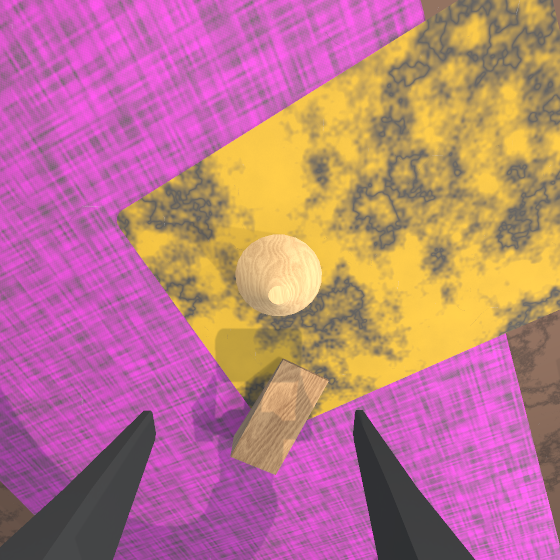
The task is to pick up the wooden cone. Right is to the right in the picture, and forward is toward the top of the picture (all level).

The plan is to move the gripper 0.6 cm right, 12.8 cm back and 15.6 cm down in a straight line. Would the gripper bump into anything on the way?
No.
